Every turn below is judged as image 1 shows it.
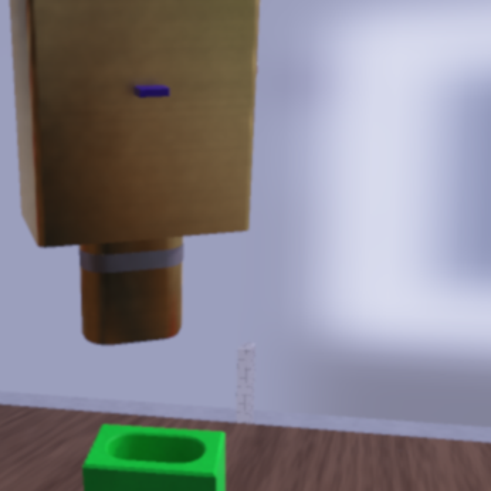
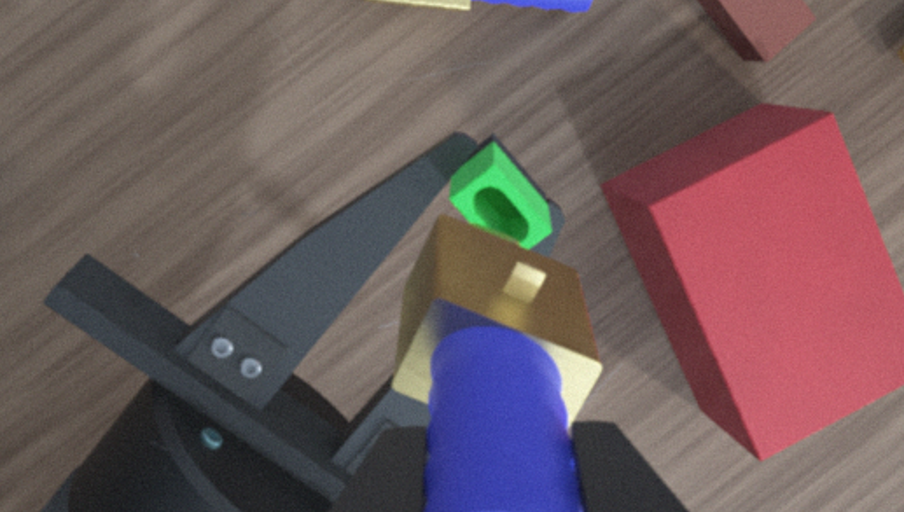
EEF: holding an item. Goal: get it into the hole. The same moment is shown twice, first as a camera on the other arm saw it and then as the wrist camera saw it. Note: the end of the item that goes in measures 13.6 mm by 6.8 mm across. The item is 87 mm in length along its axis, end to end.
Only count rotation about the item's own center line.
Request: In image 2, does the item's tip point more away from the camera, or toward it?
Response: Away
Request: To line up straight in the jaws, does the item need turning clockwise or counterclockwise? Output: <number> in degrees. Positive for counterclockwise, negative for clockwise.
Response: 27
